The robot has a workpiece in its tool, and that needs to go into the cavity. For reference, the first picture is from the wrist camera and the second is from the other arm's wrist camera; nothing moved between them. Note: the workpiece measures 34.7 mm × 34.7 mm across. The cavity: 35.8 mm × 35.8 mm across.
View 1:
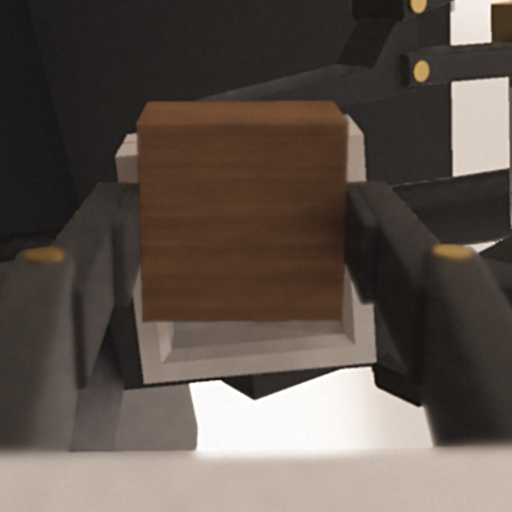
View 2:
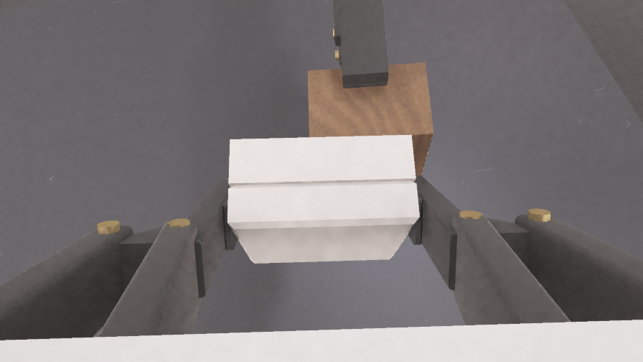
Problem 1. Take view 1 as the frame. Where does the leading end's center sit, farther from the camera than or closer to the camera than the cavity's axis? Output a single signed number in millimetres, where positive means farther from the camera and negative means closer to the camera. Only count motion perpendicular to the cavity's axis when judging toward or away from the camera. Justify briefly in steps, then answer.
View 1: leading end at (240, 190), cavity at (250, 262)
View 2: leading end at (370, 160), cavity at (320, 169)
Let g be the gap along the axis, d the offset away from view 1's camera, and s the offset to the right in view 1
s ≈ -0.8 mm
In view 1 it looks -13.9 mm out along the axis: 0.33 g + 0.95 d + 0.01 s = -13.9
In view 2 it looks 2.3 mm out along the axis: 0.93 g + 0.36 s = 2.3
Solving: g = 2.8 mm, d = -15.6 mm
Answer: -15.6
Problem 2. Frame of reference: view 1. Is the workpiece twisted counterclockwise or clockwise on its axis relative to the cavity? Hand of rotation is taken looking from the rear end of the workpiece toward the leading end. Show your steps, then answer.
Across its leading end, its midline runs from (150, 191) to (330, 190)
Matched to the cavity, that would run from (151, 199) to (330, 182)
So it's rolled about 5° clockwise
Answer: clockwise
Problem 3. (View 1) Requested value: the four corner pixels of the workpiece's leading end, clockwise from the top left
(148, 101), (333, 101), (328, 275), (152, 276)
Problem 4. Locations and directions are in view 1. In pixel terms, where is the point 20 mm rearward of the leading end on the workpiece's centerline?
(242, 220)
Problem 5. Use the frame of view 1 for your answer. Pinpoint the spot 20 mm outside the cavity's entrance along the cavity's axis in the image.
(253, 299)
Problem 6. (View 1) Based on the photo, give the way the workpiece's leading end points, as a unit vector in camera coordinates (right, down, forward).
[-0.03, -0.25, 0.97]
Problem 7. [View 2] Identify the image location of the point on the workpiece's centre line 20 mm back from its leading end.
(366, 103)
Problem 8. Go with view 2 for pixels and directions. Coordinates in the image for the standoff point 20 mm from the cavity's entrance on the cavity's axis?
(318, 111)
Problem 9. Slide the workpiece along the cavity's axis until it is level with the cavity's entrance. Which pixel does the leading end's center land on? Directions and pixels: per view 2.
(371, 169)
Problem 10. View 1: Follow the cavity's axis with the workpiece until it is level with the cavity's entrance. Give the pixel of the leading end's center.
(240, 187)
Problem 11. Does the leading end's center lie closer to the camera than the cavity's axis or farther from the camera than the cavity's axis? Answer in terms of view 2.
farther
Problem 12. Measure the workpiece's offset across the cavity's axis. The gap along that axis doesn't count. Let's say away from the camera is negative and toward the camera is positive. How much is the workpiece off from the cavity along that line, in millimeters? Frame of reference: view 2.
-1.6 mm
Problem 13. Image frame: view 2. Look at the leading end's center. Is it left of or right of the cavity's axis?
right
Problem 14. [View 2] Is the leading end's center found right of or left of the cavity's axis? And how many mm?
right, 15.6 mm
